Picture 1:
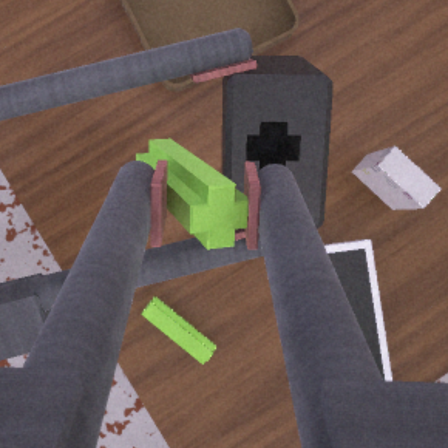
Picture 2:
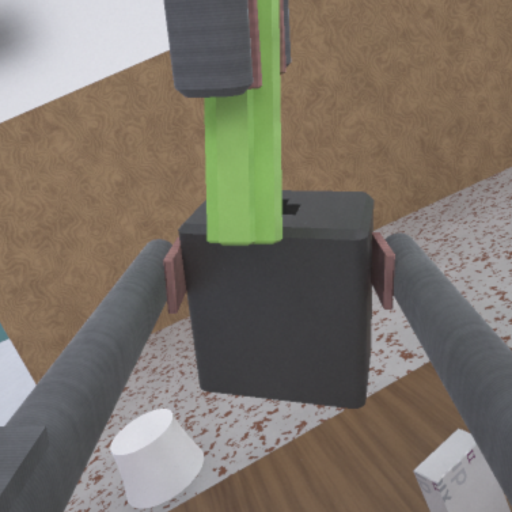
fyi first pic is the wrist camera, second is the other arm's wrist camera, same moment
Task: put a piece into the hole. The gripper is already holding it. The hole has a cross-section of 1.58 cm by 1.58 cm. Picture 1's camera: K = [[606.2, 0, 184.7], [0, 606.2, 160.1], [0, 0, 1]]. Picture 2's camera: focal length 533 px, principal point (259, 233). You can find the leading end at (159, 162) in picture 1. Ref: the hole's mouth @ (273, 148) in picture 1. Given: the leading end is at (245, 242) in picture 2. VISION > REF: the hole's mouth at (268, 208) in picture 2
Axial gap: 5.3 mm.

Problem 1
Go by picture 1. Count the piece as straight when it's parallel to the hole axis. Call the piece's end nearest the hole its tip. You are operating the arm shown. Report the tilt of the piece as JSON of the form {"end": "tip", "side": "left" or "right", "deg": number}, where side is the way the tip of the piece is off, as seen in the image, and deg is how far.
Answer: {"end": "tip", "side": "left", "deg": 20}
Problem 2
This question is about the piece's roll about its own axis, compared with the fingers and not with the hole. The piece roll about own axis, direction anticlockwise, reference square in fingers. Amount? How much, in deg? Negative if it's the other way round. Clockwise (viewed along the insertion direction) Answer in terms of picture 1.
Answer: 0
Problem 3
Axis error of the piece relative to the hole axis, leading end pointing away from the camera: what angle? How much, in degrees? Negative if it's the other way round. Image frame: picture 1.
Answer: 1
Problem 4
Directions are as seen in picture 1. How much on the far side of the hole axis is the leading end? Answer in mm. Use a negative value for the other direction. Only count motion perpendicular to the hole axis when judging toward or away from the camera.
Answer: 1.5
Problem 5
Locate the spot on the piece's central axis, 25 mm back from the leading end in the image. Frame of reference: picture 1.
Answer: (185, 184)
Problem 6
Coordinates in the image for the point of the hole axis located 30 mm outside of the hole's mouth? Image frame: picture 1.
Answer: (285, 178)
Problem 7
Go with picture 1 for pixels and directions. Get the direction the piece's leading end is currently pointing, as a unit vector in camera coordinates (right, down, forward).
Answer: [-0.30, -0.23, 0.93]
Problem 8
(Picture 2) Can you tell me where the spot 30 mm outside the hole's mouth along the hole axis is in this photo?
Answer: (261, 93)
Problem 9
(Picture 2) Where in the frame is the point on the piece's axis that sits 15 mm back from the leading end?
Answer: (243, 168)
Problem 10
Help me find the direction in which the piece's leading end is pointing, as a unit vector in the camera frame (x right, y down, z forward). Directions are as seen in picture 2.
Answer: [0.02, 1.00, 0.06]
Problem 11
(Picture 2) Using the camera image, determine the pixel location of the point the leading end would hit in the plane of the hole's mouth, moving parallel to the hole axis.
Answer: (247, 265)
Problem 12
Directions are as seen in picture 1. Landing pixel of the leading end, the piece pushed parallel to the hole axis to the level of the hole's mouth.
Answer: (160, 157)
